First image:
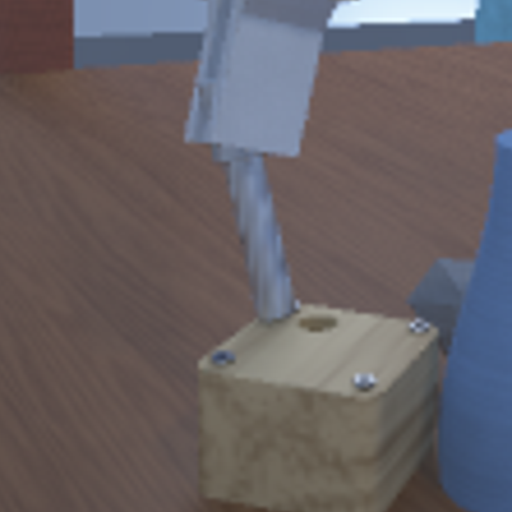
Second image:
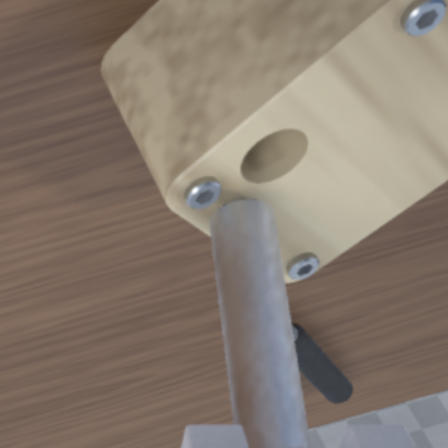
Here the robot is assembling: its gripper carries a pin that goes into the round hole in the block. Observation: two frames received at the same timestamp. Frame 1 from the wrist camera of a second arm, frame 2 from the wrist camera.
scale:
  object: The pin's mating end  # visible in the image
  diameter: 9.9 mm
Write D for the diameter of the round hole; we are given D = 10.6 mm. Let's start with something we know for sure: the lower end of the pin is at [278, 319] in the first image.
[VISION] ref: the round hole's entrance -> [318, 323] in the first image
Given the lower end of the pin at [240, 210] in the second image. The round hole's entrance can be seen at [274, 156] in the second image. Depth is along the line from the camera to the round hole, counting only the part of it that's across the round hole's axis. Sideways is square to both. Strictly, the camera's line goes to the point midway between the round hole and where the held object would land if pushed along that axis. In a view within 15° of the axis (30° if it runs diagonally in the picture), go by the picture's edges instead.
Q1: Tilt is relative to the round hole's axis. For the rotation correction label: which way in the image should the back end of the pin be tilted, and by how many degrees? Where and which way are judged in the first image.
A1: Right, 13°

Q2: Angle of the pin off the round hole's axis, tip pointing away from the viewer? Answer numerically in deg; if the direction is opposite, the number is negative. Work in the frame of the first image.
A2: -10

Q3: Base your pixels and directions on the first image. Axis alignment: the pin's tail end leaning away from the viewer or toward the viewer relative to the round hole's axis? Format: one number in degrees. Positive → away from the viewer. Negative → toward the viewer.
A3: +10

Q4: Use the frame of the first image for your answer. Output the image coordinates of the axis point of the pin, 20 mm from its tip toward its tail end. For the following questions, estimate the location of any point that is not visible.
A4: [262, 246]

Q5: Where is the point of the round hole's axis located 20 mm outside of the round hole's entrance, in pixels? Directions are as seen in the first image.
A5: [320, 251]

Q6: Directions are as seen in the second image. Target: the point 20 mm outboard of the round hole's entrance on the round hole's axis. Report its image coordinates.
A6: [331, 250]

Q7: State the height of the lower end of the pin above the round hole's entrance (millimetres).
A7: 1.1

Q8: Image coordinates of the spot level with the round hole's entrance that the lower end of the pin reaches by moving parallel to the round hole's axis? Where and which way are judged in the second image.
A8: [237, 205]

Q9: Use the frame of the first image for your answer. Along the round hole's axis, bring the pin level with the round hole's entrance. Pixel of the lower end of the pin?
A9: [278, 323]
